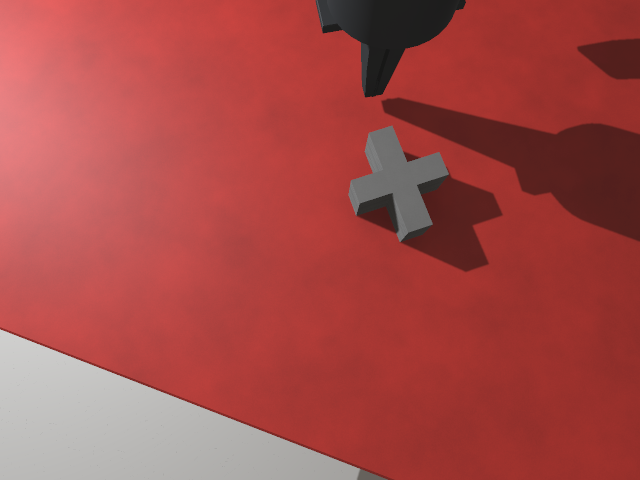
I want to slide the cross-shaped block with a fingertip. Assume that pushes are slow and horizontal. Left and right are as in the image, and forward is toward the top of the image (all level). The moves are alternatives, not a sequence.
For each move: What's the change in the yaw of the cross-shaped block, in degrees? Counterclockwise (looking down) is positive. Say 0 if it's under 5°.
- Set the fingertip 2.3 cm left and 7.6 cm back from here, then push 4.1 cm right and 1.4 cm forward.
-28
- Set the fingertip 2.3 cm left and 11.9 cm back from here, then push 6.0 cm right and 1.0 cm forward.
37
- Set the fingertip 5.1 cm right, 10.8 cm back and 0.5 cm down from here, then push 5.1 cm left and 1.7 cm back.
-51
